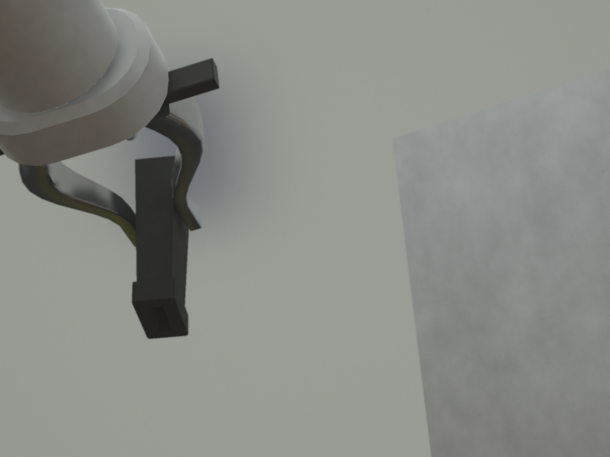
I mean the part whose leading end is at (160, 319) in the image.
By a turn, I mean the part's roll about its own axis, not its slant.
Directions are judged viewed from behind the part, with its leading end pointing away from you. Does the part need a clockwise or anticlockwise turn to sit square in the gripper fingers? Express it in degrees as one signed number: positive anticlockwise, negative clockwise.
-11
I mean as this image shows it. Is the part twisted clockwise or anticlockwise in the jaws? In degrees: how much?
11° clockwise
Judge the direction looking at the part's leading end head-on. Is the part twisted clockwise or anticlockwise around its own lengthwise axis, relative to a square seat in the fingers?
clockwise
